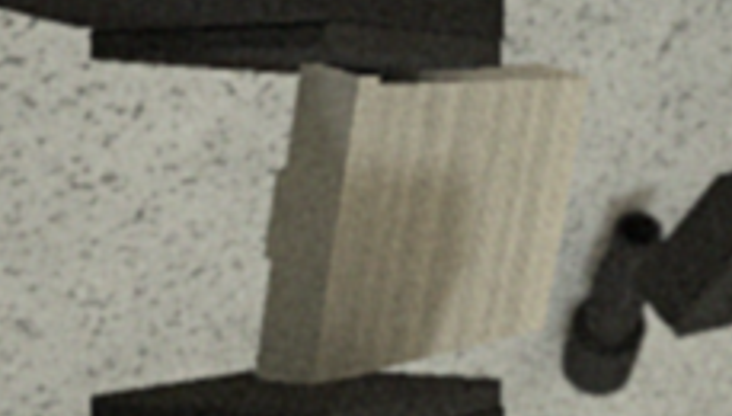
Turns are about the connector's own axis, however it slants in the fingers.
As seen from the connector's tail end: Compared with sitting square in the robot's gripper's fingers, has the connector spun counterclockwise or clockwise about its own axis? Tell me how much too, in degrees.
Clockwise, 16 deg

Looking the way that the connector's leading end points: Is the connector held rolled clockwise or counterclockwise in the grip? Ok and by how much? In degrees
Clockwise, 16 deg

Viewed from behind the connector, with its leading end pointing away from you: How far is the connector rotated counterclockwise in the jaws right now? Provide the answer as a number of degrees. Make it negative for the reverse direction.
-16

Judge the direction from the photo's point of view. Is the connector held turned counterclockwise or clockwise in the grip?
Clockwise
